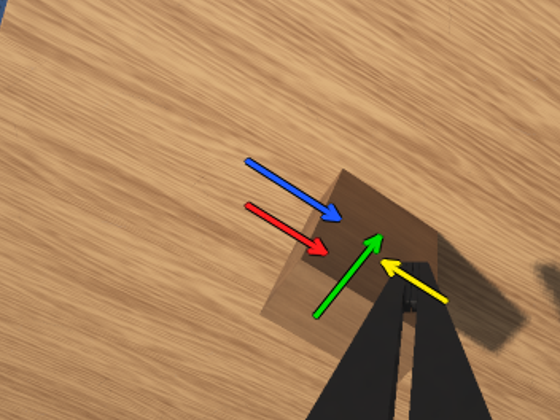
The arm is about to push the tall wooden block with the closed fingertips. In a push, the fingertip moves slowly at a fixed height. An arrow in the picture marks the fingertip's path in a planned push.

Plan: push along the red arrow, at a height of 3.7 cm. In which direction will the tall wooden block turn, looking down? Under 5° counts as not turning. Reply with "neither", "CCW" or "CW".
CCW
